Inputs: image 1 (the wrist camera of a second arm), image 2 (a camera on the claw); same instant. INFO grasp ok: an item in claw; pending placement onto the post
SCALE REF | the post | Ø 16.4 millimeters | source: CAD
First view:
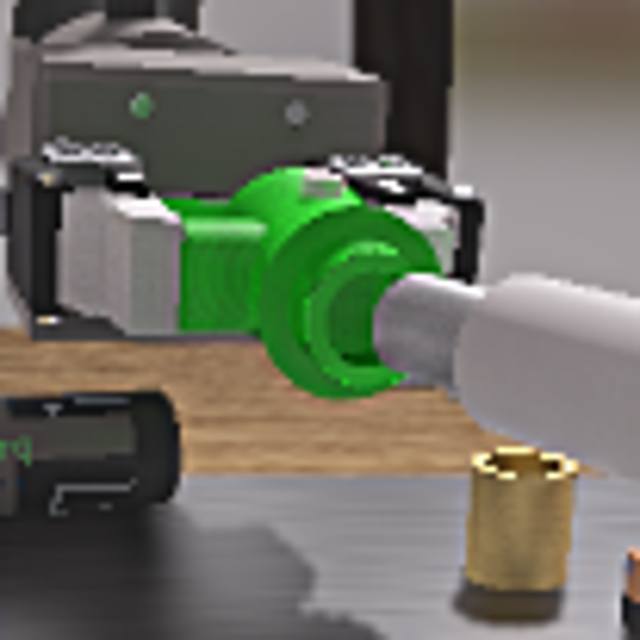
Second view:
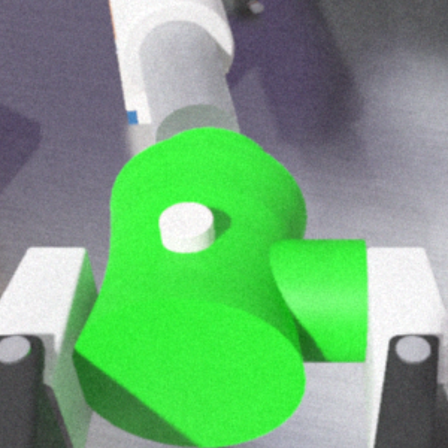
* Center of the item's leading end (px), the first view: (371, 320)
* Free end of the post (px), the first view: (414, 324)
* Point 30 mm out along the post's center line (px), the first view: (321, 297)
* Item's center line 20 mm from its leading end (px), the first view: (336, 292)
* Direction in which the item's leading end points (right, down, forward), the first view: [0.30, 0.42, -0.86]
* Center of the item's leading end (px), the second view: (214, 180)
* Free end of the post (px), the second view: (198, 139)
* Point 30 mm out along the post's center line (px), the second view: (224, 251)
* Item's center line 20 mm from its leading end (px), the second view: (205, 254)
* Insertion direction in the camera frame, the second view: [-0.23, -0.77, 0.60]
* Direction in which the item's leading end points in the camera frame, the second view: [0.00, -0.74, 0.68]
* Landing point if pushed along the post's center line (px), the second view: (205, 142)
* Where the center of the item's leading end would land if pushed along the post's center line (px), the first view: (407, 331)

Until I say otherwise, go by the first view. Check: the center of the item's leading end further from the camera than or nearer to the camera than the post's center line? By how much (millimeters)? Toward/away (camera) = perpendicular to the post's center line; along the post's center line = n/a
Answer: 0.9 mm nearer

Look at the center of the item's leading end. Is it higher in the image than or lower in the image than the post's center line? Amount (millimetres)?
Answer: 1.3 mm lower

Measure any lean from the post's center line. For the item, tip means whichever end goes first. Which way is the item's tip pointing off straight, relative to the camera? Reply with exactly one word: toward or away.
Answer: toward

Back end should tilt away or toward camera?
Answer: toward
